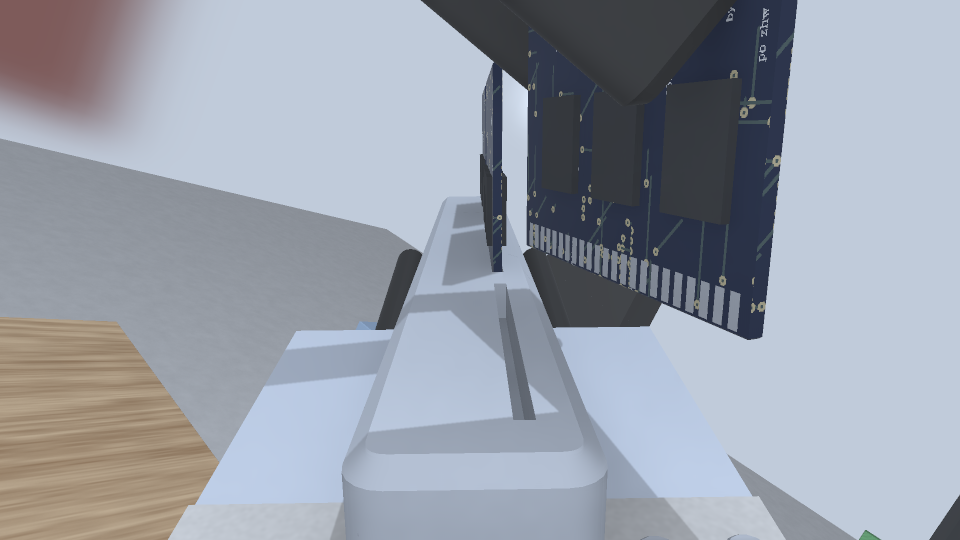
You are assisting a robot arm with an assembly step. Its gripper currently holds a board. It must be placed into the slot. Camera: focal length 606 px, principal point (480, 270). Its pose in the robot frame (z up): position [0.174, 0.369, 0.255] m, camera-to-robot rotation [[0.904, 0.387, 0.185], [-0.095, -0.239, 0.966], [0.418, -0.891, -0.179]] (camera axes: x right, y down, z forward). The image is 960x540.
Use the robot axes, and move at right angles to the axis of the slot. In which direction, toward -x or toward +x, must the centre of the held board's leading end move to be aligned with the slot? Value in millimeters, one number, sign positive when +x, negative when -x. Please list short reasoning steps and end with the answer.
Move to the right ≈ -12.7 mm, along [0.88, -0.23, 0.42]
Move away from the viewer ≈ -1.8 mm, along [0.21, 0.97, 0.09]
x: -12.7 × 0.88 + -1.8 × 0.21 = -11.6 mm
Answer: -11.6
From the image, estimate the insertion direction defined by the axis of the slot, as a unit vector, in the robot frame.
[0.43, -0.01, -0.90]
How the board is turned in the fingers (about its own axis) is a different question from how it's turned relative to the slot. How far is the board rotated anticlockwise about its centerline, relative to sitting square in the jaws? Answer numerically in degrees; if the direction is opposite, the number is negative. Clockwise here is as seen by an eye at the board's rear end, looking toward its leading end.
19
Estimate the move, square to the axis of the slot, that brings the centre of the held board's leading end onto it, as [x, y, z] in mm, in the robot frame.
[-11.5, 1.1, -5.4]
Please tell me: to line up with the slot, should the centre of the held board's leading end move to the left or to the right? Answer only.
Left
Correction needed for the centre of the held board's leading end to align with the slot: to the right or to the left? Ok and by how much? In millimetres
12.7 mm left
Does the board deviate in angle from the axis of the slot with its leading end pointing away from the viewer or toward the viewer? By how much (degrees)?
0°
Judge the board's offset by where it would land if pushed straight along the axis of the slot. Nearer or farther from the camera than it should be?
farther
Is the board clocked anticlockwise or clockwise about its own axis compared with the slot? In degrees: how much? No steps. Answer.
19° anticlockwise
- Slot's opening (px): (508, 331)
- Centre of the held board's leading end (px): (610, 279)
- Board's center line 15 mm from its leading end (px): (615, 157)
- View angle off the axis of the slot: 71°
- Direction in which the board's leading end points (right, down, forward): [0.01, 0.97, 0.23]
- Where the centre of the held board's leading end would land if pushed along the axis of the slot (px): (608, 330)
